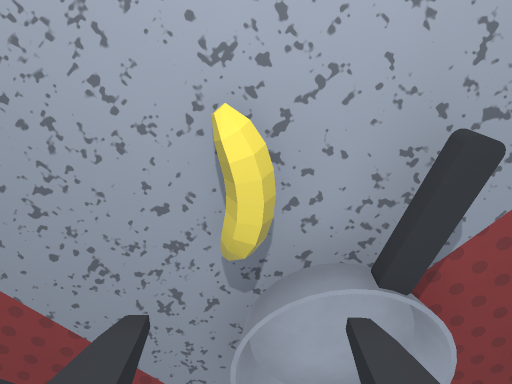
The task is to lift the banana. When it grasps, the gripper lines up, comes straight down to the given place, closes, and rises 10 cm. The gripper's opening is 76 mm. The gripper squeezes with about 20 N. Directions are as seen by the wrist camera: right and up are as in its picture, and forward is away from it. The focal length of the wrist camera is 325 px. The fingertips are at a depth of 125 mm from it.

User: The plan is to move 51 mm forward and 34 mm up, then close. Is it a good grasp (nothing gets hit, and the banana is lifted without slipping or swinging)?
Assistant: No

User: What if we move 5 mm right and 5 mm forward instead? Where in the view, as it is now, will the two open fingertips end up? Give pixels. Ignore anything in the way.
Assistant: (165, 315) and (354, 317)

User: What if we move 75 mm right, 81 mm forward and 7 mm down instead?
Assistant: (309, 280) and (427, 282)

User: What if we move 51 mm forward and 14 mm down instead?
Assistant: (180, 308) and (320, 310)
